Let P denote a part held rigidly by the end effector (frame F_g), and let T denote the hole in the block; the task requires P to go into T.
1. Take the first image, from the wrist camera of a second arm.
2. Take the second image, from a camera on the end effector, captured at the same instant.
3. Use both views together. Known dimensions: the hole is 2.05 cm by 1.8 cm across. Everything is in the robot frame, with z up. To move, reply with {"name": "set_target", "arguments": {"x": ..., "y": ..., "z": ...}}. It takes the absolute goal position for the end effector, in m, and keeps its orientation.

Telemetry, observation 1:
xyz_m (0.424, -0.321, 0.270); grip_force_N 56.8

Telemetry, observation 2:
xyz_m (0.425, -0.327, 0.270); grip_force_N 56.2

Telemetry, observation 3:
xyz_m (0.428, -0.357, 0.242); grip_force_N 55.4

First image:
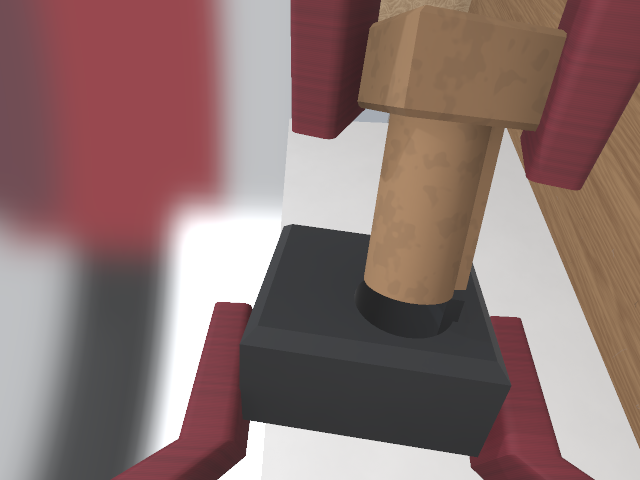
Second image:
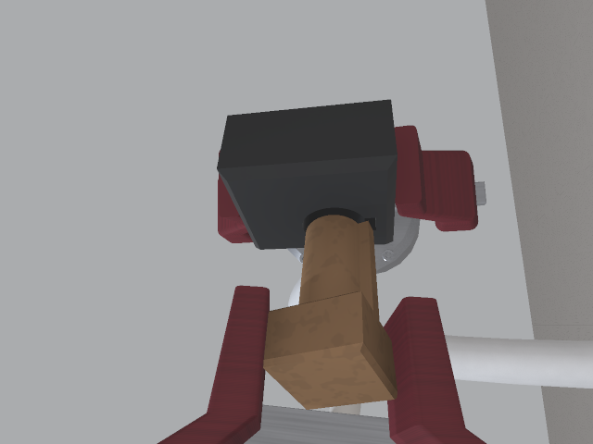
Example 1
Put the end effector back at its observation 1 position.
{"name": "set_target", "arguments": {"x": 0.424, "y": -0.321, "z": 0.270}}
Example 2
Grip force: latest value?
55.4 N
